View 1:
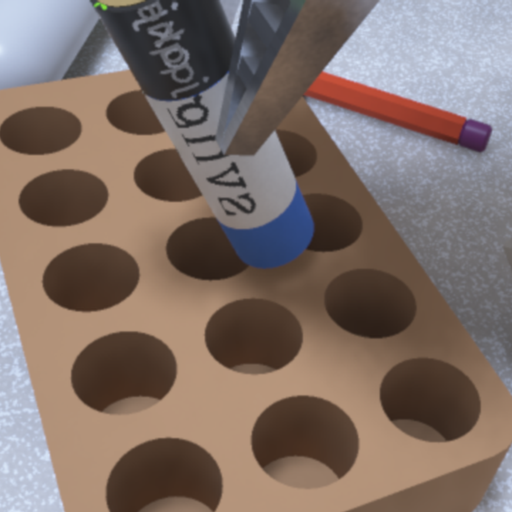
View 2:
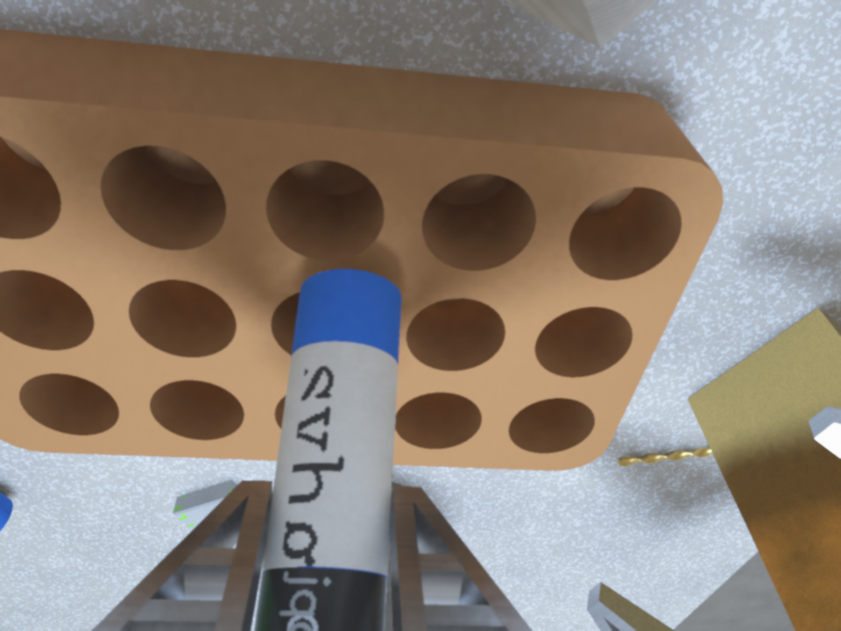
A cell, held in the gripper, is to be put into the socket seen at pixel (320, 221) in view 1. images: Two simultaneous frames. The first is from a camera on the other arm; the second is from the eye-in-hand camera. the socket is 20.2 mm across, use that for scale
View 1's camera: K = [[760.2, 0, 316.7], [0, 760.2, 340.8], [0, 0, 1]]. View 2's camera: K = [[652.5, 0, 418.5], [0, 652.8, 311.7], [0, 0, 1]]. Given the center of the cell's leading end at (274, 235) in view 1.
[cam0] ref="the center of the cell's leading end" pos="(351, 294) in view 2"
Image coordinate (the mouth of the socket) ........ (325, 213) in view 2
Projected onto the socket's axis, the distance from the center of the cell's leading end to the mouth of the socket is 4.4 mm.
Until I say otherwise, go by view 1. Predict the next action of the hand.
Tilt the cell's rear end 20° to the right and 8° further from the camera, pivoting on its tip. Move the cell 10.1 mm to the right and 10.9 mm further from the camera. Then slide it straight in.
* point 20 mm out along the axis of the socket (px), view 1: (328, 152)
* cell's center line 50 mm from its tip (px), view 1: (182, 51)
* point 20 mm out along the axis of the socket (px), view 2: (316, 285)
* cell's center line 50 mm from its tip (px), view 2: (323, 592)
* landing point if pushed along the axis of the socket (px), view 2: (352, 279)
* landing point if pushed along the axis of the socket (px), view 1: (273, 250)
